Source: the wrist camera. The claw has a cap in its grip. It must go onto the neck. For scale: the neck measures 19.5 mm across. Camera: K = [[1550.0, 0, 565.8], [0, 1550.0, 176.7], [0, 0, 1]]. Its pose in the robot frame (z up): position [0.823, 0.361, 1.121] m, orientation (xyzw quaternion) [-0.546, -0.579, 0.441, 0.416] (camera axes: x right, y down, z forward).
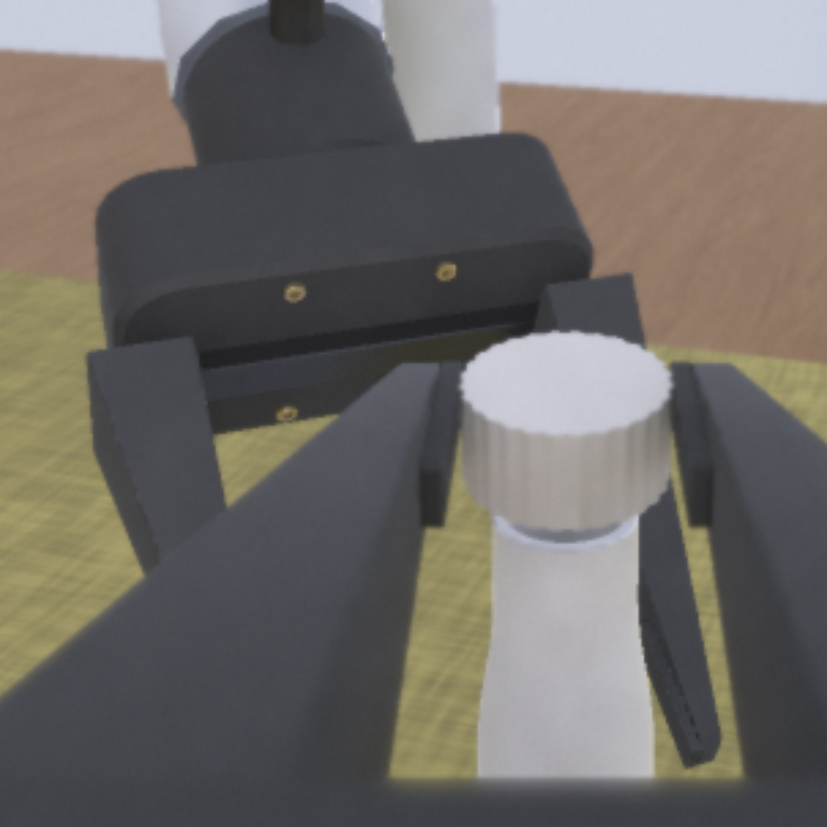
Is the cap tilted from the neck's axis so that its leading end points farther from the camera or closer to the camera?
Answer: farther
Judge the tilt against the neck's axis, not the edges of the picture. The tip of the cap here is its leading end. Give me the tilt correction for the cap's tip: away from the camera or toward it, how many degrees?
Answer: Toward the camera, 6°
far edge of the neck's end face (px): [565, 480]
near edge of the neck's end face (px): [565, 549]
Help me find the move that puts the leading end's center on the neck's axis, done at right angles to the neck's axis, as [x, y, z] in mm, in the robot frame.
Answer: [-23.7, -1.5, 0.0]
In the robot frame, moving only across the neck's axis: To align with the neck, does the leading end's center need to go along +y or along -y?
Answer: -y
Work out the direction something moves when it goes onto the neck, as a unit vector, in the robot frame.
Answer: [0.00, 0.00, -1.00]
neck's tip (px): [565, 513]
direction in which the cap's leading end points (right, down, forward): [0.00, 0.93, 0.37]
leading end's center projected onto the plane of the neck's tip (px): [566, 608]
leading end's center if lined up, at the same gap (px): [565, 389]
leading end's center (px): [566, 471]
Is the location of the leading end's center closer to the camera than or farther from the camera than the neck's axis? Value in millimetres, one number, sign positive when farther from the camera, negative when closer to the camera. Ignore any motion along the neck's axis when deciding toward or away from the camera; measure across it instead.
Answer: -23.8
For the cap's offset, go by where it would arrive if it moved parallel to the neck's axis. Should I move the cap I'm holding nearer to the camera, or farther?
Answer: I should move it farther.
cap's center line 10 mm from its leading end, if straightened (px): [566, 390]
